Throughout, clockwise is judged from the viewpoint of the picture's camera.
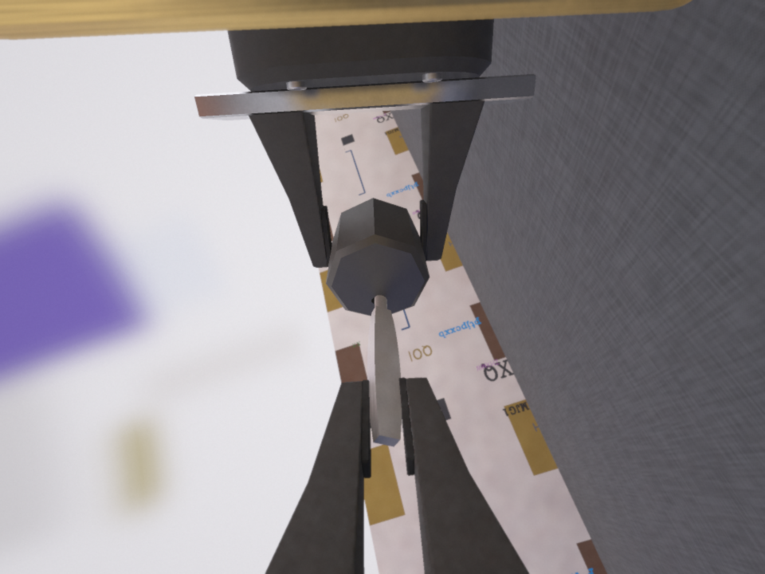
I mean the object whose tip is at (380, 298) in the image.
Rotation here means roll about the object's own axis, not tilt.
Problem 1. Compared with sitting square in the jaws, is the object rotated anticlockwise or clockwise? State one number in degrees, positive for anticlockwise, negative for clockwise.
-27.5
